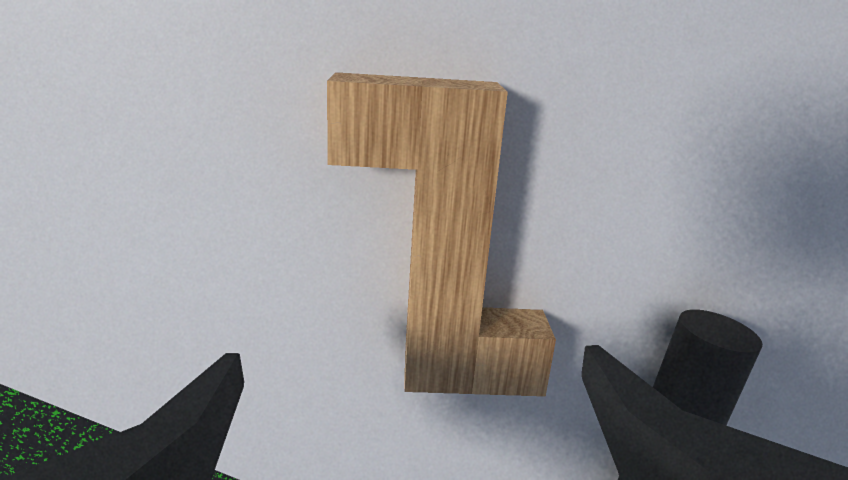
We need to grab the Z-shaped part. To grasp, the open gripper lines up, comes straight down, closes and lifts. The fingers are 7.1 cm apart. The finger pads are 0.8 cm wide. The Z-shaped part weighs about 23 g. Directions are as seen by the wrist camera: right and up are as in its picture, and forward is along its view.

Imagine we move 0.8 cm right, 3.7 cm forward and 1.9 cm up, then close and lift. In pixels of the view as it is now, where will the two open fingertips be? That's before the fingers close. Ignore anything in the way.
(316, 268) and (574, 263)

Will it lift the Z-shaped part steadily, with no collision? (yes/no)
yes
